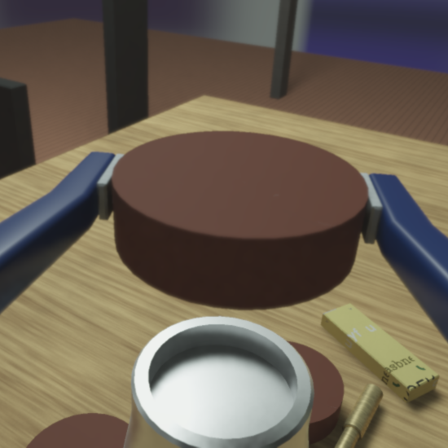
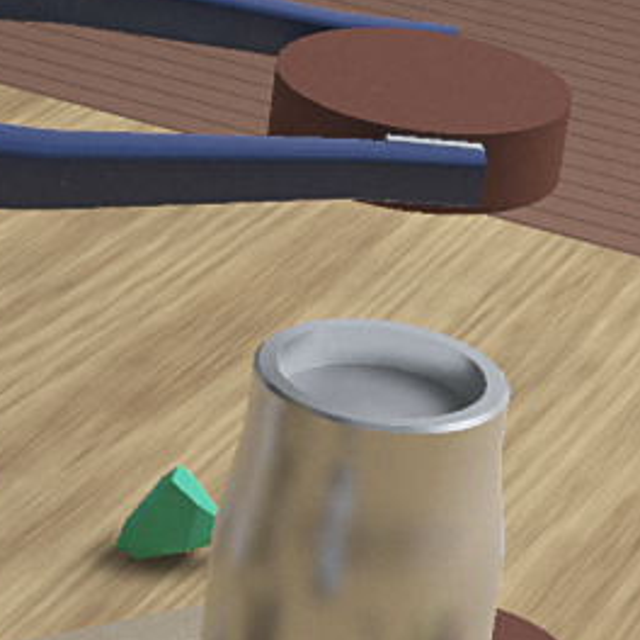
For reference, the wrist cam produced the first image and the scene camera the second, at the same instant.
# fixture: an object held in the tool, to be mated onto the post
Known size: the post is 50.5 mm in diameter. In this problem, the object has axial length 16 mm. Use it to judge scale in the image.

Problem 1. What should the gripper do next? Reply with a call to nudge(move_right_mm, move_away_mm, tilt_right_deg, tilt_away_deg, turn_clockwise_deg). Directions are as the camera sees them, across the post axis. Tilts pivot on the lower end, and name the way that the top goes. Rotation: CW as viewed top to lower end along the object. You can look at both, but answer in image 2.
nudge(-0.2, 0.0, 0, 0, 0)
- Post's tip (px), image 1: [222, 373]
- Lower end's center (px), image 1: [233, 235]
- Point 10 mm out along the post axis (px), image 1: [224, 346]
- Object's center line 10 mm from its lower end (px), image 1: [236, 197]
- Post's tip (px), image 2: [381, 370]
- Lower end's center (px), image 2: [412, 158]
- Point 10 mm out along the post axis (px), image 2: [388, 324]
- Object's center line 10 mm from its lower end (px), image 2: [419, 109]
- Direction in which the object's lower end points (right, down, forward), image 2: [-0.08, 0.92, 0.39]
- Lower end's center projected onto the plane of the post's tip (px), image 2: [383, 370]
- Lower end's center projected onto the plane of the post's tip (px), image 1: [222, 373]
